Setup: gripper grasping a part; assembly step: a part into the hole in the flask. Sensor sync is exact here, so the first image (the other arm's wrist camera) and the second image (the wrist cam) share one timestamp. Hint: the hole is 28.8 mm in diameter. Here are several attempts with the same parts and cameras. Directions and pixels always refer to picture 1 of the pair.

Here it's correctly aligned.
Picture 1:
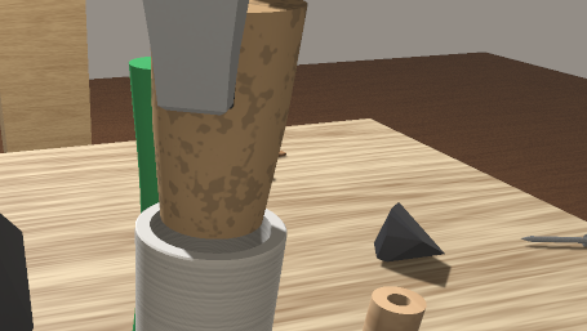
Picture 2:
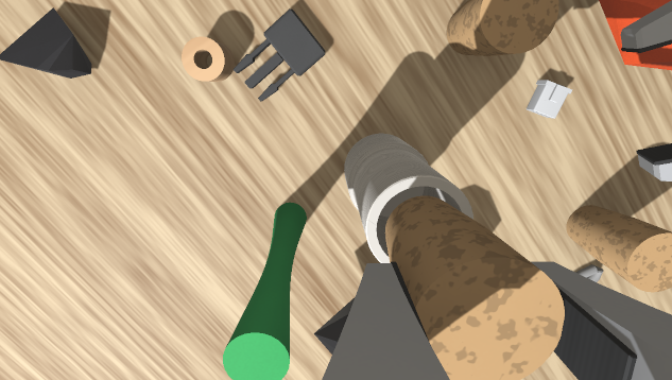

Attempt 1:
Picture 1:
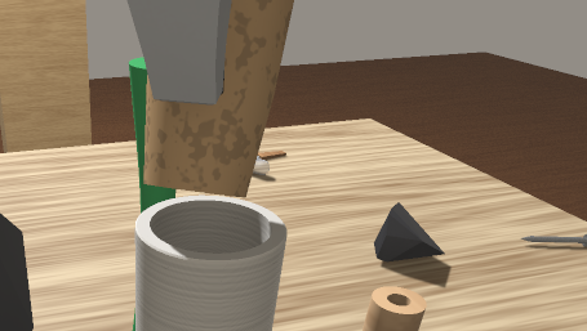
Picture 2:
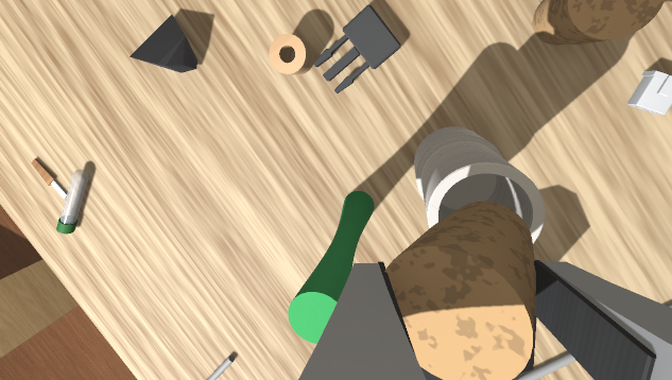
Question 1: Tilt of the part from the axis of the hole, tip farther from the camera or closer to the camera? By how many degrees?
21° closer
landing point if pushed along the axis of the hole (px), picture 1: (192, 221)
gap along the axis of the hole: 7.8 mm

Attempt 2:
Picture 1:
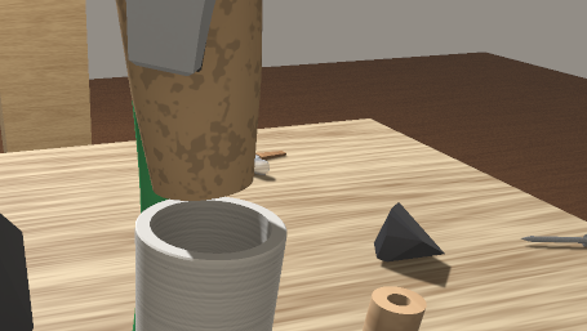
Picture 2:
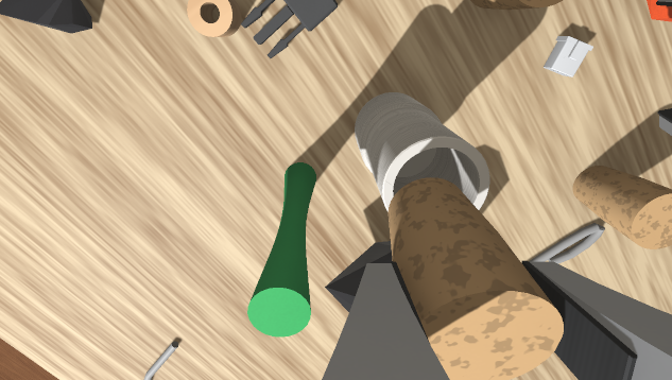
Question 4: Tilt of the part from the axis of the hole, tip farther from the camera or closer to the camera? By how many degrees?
2° closer
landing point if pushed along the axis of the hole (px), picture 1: (200, 213)
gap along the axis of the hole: 8.0 mm

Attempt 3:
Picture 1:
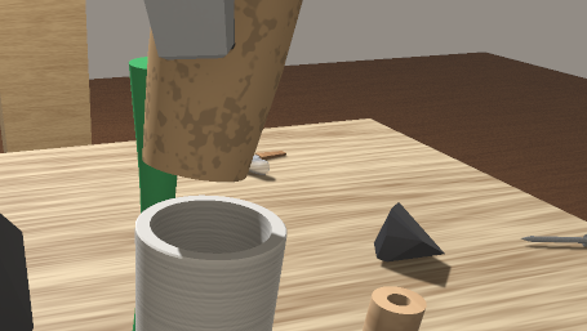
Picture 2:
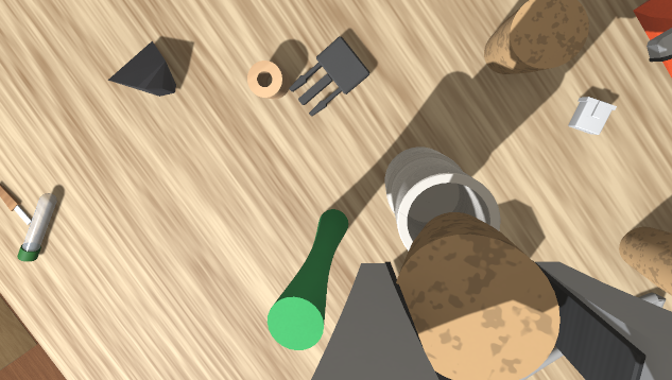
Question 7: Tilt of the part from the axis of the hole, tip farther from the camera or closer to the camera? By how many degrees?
8° closer
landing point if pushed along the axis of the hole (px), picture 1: (191, 221)
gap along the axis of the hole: 13.6 mm

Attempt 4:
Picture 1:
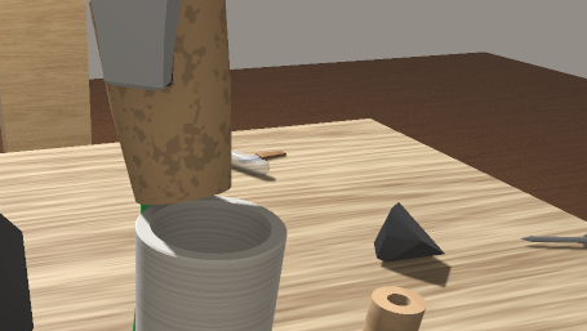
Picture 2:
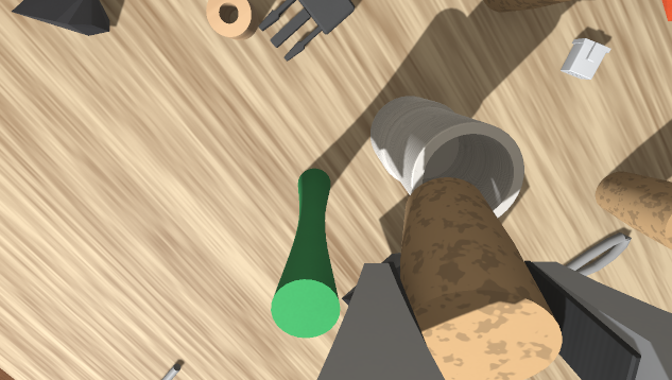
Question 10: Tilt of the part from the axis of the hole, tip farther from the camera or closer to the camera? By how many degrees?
13° closer
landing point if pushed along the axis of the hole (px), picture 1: (182, 206)
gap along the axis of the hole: 3.5 mm

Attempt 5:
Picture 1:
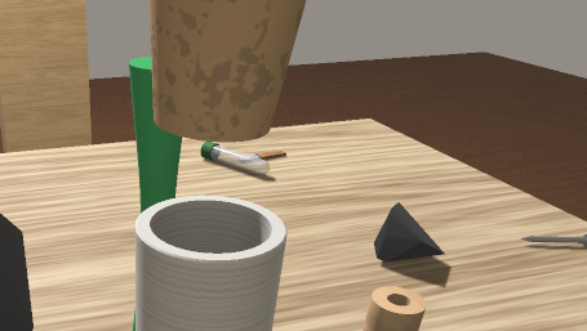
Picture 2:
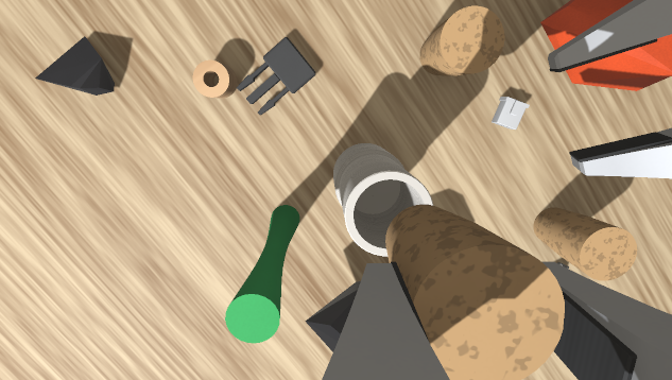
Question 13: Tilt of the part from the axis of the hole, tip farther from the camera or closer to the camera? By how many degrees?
0°
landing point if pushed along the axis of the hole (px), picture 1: (203, 234)
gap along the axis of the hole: 25.4 mm
